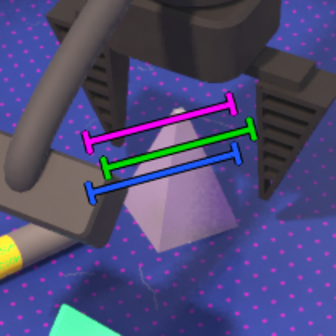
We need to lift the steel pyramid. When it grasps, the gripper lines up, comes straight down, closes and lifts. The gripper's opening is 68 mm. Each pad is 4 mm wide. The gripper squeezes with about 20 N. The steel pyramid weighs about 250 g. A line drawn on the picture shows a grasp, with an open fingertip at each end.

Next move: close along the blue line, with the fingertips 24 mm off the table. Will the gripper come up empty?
No.
